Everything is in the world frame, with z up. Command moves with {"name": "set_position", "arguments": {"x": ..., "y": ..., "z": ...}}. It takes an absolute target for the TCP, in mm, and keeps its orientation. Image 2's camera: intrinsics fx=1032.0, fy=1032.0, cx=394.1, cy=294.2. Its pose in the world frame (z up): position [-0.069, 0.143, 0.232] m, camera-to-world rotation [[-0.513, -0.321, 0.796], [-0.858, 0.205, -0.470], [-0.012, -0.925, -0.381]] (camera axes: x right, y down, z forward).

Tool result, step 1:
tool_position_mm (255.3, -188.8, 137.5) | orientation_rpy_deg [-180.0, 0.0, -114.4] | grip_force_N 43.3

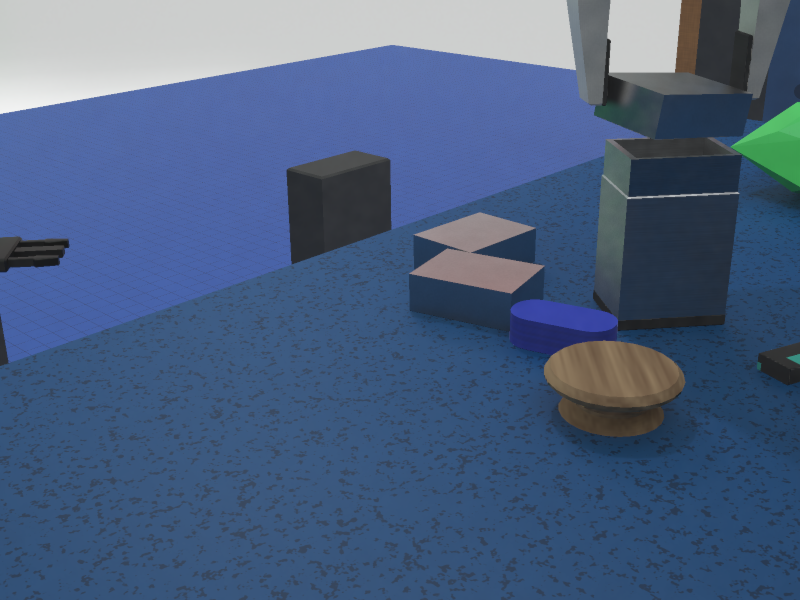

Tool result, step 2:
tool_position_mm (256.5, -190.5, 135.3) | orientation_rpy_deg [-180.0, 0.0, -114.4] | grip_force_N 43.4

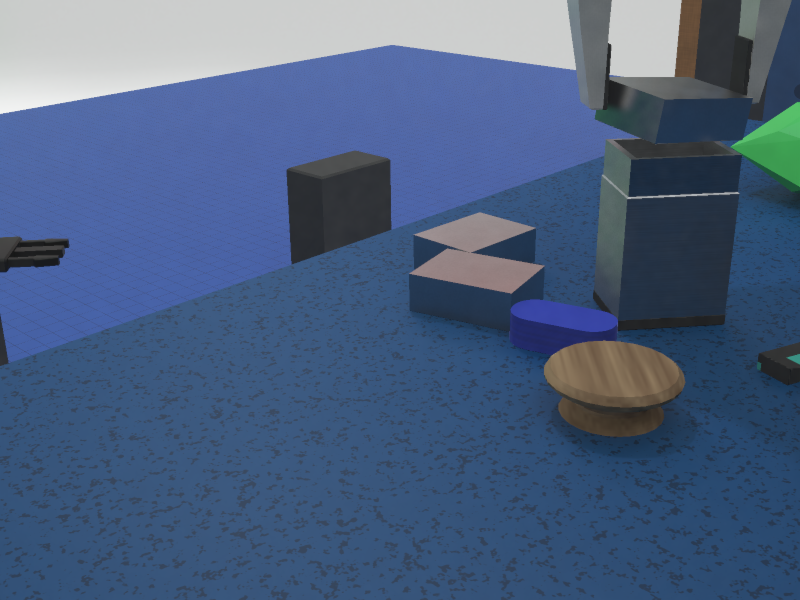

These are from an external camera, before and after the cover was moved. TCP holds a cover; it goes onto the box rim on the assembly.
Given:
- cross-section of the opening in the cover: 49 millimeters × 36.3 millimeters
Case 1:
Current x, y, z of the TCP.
(256.5, -190.5, 135.3)
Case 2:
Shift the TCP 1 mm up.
{"name": "set_position", "arguments": {"x": 256.5, "y": -190.5, "z": 136.3}}
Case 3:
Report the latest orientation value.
[-180.0, 0.0, -114.4]
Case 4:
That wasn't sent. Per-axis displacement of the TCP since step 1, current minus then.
(1.2, -1.7, -2.2)
